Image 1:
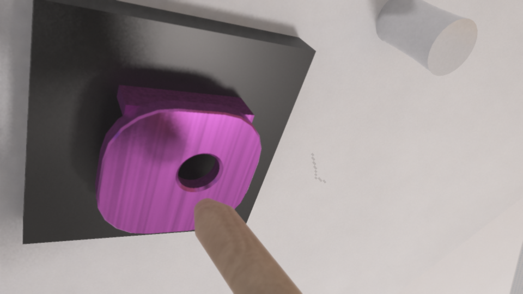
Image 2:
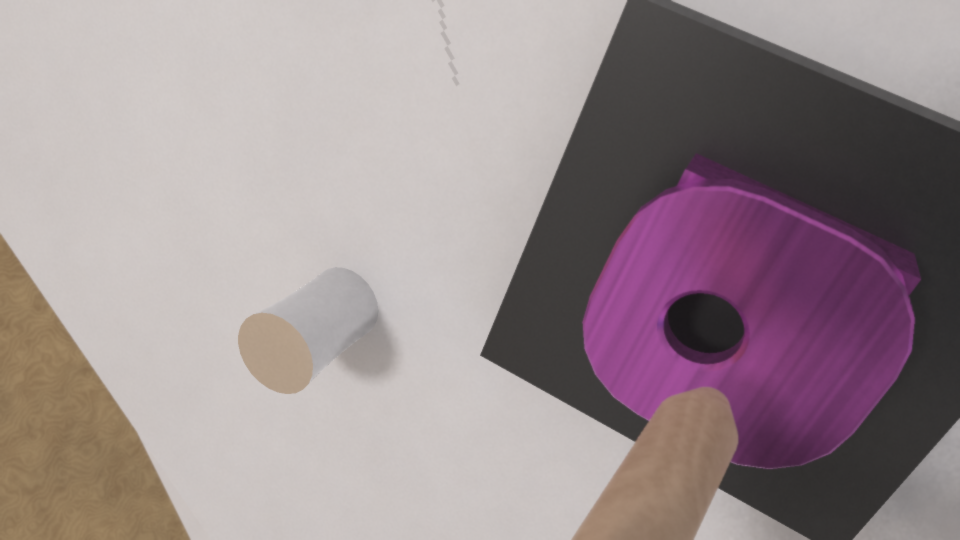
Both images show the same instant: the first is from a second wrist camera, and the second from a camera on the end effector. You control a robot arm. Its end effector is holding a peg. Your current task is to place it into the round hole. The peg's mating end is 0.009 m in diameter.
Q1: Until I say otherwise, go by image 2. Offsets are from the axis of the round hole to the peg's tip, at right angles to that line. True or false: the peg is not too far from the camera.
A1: False
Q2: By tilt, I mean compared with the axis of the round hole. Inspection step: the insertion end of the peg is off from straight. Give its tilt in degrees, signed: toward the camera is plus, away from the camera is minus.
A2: 4°
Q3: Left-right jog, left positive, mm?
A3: 3.2 mm
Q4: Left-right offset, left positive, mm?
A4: -3.2 mm
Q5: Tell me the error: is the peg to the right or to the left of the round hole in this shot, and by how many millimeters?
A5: To the right, 3.2 millimeters
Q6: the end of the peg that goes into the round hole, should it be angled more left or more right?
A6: left
